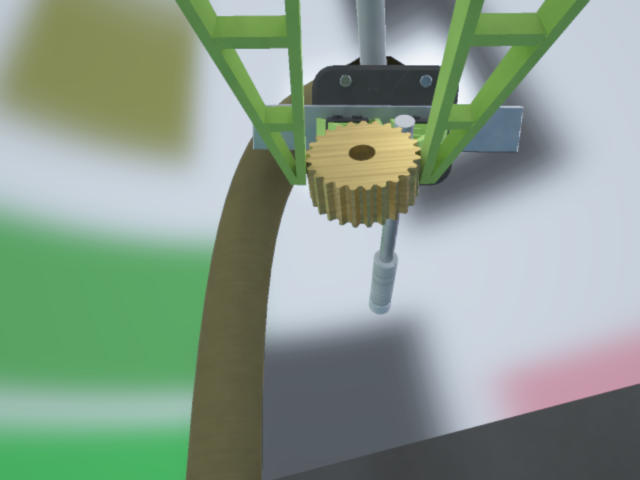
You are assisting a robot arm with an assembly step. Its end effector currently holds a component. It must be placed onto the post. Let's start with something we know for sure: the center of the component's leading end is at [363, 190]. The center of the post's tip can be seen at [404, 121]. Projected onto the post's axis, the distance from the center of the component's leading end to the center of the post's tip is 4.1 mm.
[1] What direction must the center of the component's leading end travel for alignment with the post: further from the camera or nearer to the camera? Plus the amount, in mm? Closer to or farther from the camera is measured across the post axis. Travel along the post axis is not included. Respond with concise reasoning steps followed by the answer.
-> Leading end at [363, 190], post at [404, 121]
Gap along the axis ≈ 4.1 mm
Pushed straight on, it lands at [362, 202]
Its miss has a component of 84.1 px nearer to the camera
Scale that way ≈ 2.79 px/mm
Offset = 84.1 / 2.79 = 30.1 mm
Answer: 30.1 mm further
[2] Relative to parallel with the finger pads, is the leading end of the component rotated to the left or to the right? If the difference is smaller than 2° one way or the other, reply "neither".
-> right
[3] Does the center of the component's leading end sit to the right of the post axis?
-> no
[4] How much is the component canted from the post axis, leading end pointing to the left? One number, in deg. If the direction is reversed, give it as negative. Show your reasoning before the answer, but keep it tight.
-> Leading end at [363, 190]
10 mm back along its center line: [362, 152]
If it were straight, that would be at [365, 156]
The difference has a component of 4.0 px to the left
At about 4.88 px/mm, that's 4.0 / 4.88 = 0.8 mm
Its tail end leans asin(0.8 / 10) = 5° that way, so its leading end points to the right
Answer: -5
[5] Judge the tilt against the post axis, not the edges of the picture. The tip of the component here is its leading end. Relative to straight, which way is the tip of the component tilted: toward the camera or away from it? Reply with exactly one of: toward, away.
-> toward
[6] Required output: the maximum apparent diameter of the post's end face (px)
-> 20
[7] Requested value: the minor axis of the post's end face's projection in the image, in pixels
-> 13
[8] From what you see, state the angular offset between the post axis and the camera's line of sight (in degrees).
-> 52
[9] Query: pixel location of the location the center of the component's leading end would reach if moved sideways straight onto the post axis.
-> [406, 108]
